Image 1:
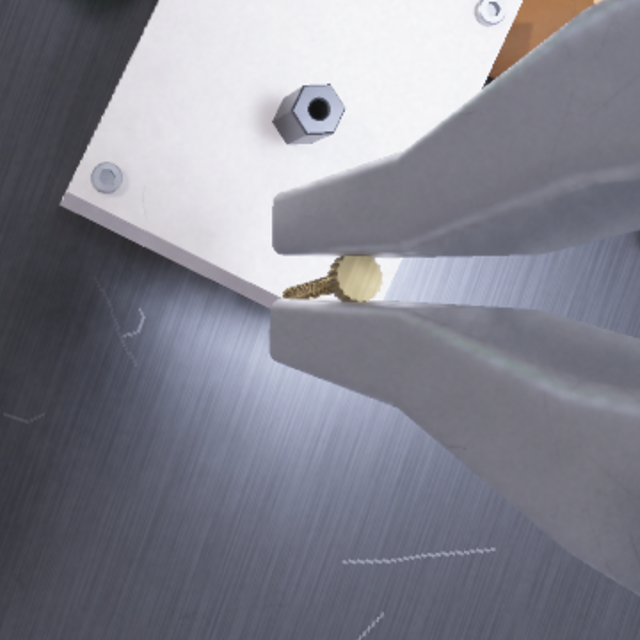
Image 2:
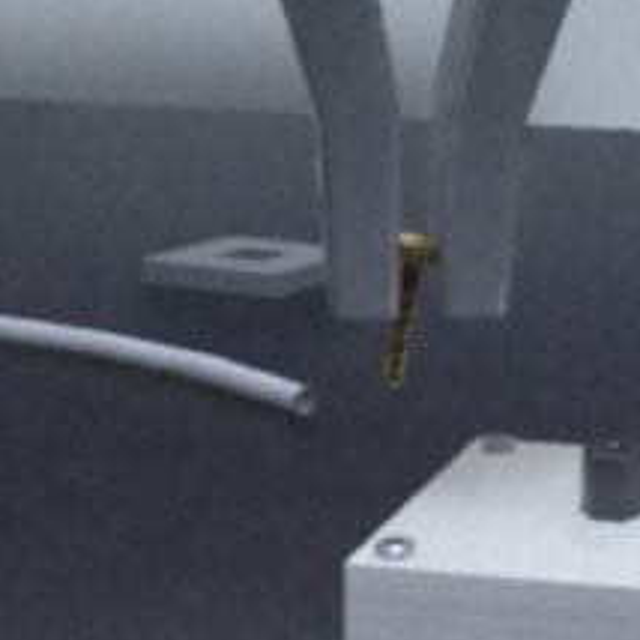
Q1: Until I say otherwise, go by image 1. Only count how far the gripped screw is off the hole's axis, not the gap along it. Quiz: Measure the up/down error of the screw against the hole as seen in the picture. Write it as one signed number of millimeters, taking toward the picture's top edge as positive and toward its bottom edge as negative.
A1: -30.3 mm

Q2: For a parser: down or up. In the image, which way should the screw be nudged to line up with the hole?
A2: up

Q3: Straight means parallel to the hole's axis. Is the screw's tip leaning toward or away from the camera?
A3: It's leaning toward the camera.

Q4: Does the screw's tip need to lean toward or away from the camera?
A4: It needs to lean away from the camera.

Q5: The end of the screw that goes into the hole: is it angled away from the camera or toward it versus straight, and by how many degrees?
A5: Toward the camera, 7.5°

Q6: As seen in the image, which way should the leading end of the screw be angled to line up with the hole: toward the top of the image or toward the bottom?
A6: top

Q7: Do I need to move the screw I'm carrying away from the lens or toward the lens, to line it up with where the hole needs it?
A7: I need to move it away from the lens.

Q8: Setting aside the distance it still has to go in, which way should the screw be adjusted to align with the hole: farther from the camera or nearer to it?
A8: Farther

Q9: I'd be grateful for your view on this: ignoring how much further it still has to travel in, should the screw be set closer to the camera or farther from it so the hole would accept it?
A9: farther
